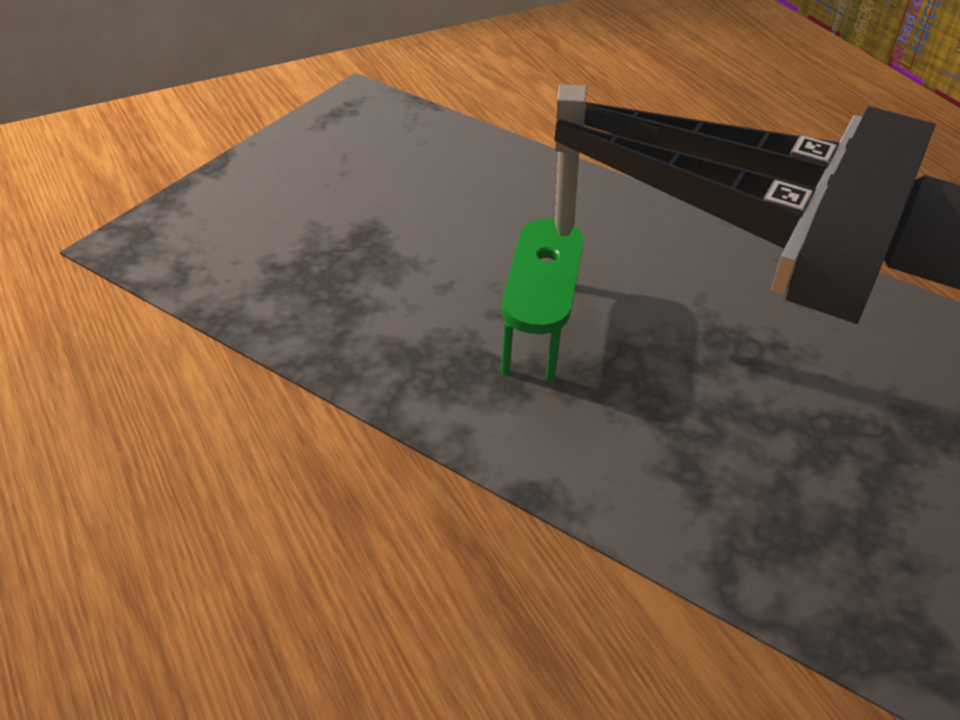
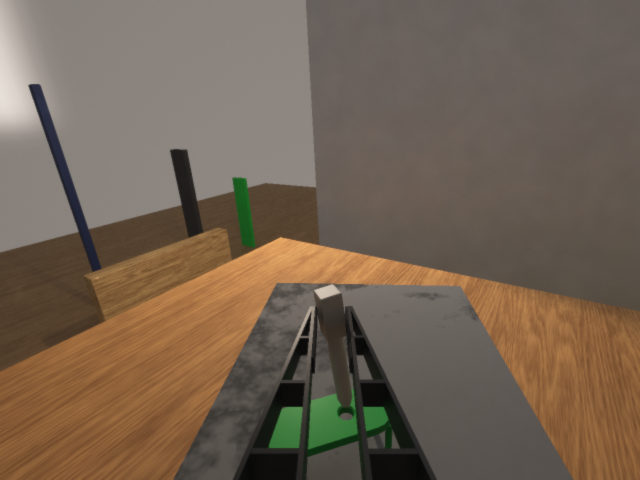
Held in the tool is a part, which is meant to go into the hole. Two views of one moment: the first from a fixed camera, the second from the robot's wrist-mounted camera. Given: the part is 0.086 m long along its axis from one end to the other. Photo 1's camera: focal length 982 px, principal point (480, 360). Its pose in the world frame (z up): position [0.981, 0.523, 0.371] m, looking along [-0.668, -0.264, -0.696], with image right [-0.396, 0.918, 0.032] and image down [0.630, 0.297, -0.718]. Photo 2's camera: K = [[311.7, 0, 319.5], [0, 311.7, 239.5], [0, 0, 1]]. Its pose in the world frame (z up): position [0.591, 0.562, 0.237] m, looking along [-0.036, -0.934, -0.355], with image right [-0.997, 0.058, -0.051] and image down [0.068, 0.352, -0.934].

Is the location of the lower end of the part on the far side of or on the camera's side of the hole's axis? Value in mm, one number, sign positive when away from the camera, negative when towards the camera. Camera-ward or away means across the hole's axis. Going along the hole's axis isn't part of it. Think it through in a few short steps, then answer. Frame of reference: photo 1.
Photo 1: tip at (564, 232), hole at (548, 254)
Photo 2: tip at (345, 403), hole at (346, 412)
Let g be the gap along the axis, d the offset away from photo 1's camera, and s the offset to the right in photo 1
s ≈ 7.4 mm
In photo 1 it looks 12.3 mm out along the axis: 0.79 g + 0.61 d - 0.01 s = 12.3
In photo 2 it looks 0.0 mm across the axis (right is positive): 0.92 d + 0.39 s = 0.0
Solving: g = 18.1 mm, d = -3.1 mm
=> -3.1

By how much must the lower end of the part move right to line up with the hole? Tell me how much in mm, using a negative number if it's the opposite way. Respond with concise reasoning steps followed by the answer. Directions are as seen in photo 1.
Tip at (564, 232), hole at (548, 254)
Gap along the axis ≈ 18.0 mm
Pushed straight in, it lands at (561, 259)
Its miss has a component of 13.7 px right
Scale that way ≈ 1.85 px/mm
Offset = 13.7 / 1.85 = 7.4 mm
=> -7.4

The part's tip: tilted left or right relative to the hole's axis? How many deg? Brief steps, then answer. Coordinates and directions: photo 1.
Tip at (564, 232)
50 mm back along its center line: (568, 155)
If it were straight, that would be at (573, 150)
The difference has a component of 4.4 px left
At about 2.04 px/mm, that's 4.4 / 2.04 = 2.2 mm
Its tail end leans asin(2.2 / 50) = 3° that way, so its tip points right
=> 3° right

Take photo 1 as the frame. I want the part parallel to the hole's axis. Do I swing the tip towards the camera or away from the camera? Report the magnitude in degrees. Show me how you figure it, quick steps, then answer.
If it were straight, the part would be seen about 54° from end-on
It's seen about 48° from end-on
Its tail end leans 54 - 48 = 6° towards the camera, so its tip points away from the camera
=> 6° towards
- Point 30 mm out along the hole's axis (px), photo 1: (552, 208)
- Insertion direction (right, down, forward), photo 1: [-0.03, 0.72, 0.70]
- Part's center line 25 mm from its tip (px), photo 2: (340, 374)
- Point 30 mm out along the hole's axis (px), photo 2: (345, 380)
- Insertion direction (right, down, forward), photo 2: [0.05, 0.93, 0.35]
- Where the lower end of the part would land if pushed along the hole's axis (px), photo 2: (346, 422)

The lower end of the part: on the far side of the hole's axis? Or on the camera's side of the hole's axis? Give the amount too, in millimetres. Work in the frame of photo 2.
8.0 mm to the camera's side

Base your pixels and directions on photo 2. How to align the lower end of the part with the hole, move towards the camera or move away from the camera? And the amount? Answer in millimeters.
8.0 mm away
